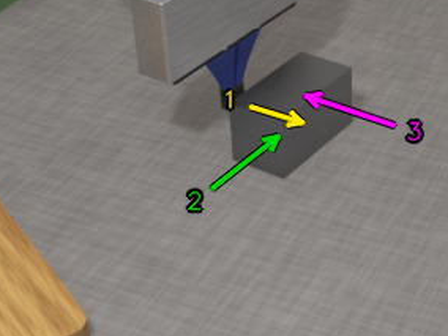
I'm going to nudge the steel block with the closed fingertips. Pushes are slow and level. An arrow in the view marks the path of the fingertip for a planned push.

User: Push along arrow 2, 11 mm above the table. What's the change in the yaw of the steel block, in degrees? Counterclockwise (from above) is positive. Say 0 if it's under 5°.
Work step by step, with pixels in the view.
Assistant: The push goes from [212, 187] to [277, 136].
In the view, it goes mostly right.
The center of mass is at [292, 113]. Projected to the push's height, it's at [293, 125].
The push's line passes through the center of mass.
Pushing right, through the center of mass, slides it with almost no turn.
Answer: 0
